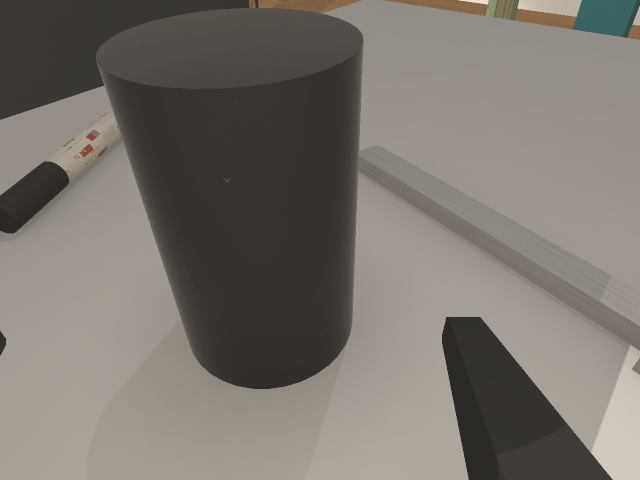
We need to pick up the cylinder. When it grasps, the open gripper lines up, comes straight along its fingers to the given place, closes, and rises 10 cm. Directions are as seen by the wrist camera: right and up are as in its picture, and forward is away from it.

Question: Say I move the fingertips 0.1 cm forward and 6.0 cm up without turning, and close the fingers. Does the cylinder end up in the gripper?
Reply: Yes.

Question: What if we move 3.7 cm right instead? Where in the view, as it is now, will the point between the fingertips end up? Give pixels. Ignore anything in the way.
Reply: (378, 327)

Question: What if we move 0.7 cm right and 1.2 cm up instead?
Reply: (249, 277)
